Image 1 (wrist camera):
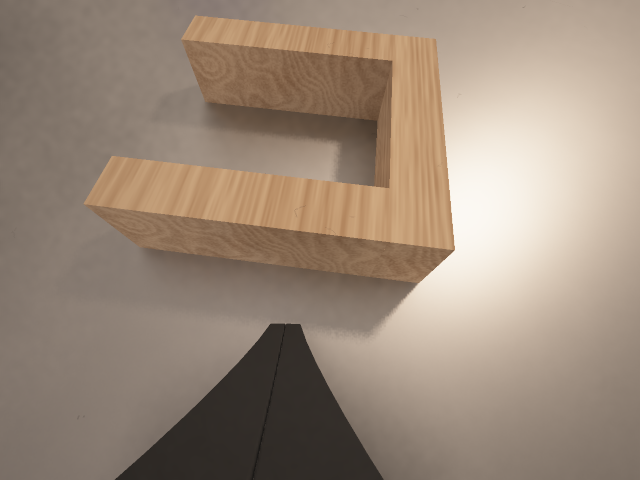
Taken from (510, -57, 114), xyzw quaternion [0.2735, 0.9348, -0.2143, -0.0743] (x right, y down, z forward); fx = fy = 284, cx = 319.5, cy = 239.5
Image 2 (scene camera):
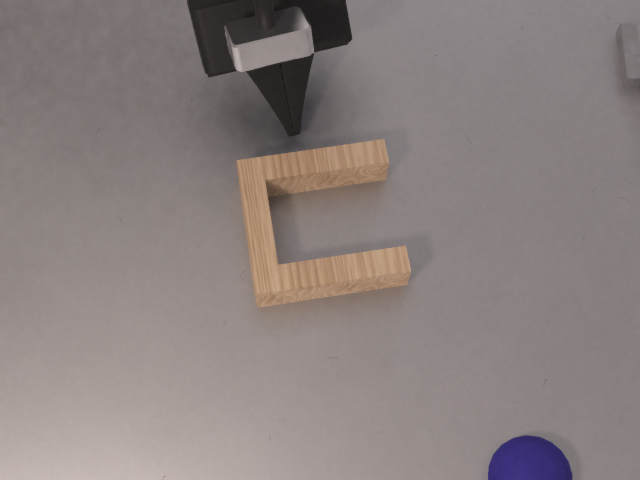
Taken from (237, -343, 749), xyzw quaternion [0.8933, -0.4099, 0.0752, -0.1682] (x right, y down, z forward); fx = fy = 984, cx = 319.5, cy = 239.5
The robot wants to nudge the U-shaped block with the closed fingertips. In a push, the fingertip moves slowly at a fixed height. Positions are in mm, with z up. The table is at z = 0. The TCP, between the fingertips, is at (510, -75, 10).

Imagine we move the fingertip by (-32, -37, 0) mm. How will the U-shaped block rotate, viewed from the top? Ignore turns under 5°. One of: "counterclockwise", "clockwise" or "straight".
straight

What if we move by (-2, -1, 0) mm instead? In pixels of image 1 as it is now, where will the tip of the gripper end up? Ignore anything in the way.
(290, 323)

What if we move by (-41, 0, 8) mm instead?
(382, 263)
